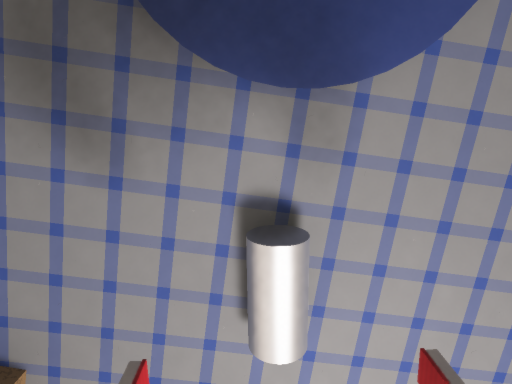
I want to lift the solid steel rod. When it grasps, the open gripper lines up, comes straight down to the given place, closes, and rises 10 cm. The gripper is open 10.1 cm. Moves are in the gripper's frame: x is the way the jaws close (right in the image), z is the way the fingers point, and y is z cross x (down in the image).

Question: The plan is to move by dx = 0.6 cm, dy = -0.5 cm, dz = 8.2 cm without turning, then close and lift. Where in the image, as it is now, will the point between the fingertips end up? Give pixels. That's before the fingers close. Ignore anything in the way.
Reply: [280, 262]

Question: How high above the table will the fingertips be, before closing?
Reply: 3.1 cm

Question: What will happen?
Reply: It slips out of the fingers as they lift.
